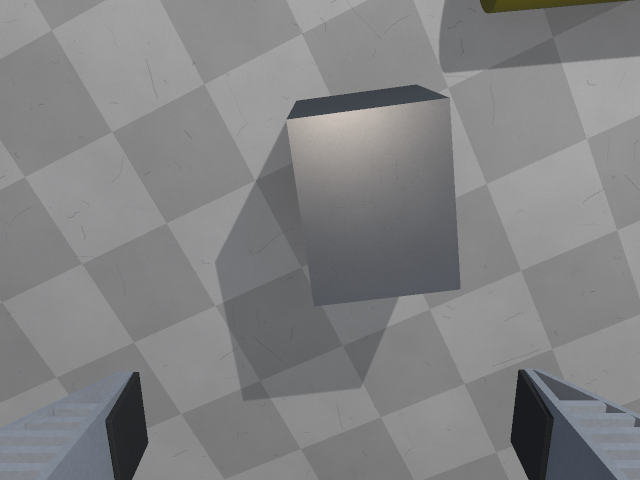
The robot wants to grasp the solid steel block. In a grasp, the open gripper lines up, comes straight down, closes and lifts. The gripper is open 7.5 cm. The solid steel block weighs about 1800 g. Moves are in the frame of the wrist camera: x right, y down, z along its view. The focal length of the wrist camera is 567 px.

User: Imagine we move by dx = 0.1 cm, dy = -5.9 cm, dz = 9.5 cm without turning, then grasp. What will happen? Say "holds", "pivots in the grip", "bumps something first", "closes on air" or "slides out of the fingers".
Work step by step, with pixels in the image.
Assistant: Open fingertips: (226, 174) and (428, 172)
Their height above the table: 4.3 cm
Way in: a finger hits the solid steel block at (441, 212).
Answer: bumps something first

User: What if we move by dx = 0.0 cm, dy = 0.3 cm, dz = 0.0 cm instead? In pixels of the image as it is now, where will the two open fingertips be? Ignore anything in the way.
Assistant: (144, 422) and (513, 420)

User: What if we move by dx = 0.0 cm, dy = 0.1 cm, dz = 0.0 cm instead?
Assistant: (144, 412) and (513, 410)
